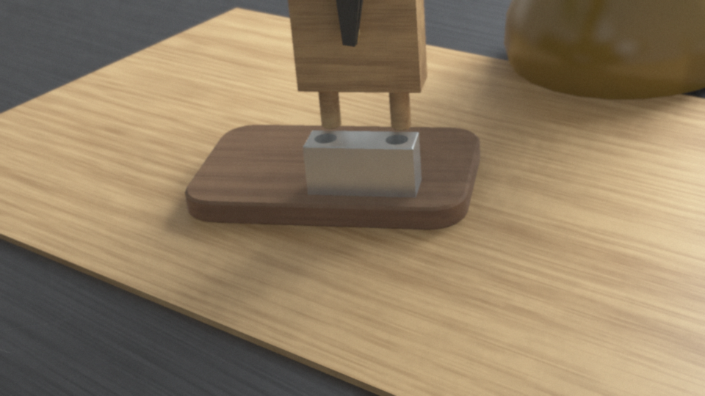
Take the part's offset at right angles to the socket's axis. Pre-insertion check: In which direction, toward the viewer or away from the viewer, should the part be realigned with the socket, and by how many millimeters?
Toward the viewer, 9.3 mm
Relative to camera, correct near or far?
Near
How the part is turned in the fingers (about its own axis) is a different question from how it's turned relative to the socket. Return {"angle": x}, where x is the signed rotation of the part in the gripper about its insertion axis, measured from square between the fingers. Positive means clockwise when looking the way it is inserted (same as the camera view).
{"angle": -6}
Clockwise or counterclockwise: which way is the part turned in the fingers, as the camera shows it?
counterclockwise
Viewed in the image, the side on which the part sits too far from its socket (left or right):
Right
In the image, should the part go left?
Yes
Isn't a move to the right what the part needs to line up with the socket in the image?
No
